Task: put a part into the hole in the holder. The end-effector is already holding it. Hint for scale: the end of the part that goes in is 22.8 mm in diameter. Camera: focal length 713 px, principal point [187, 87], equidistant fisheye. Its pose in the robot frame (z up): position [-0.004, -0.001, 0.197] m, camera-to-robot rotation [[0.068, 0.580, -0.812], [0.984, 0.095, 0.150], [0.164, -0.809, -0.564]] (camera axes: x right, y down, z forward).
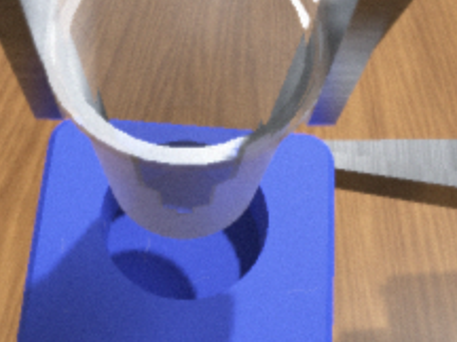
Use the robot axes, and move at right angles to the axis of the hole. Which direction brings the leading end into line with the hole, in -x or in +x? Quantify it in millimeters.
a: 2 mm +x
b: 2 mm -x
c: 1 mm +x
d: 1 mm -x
a
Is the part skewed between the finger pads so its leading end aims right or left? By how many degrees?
0°
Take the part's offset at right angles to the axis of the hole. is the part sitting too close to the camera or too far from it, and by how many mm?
too far from the camera, 2 mm
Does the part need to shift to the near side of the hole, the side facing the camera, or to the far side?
near
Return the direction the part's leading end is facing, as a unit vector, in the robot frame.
[-0.44, 0.16, -0.88]
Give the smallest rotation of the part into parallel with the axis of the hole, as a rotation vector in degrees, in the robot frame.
[0, 0, 0]
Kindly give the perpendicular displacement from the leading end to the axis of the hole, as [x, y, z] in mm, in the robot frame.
[2.2, 0.2, -1.1]
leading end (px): [184, 167]
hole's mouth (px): [184, 217]
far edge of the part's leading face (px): [185, 101]
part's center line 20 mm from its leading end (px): [185, 108]
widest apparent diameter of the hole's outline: 168 px
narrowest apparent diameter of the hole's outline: 158 px
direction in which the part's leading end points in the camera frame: [-0.01, 0.48, 0.88]
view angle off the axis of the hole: 18°
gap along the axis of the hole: 17 mm
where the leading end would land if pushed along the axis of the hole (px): [183, 203]
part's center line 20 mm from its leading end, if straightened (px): [185, 108]
